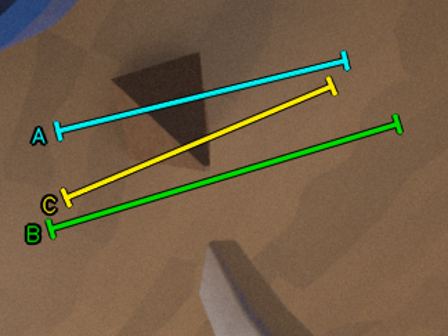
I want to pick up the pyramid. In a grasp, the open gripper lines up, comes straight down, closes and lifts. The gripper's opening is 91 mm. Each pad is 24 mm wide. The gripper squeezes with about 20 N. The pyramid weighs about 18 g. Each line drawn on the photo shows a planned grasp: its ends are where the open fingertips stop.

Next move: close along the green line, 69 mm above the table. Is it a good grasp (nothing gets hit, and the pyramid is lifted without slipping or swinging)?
No
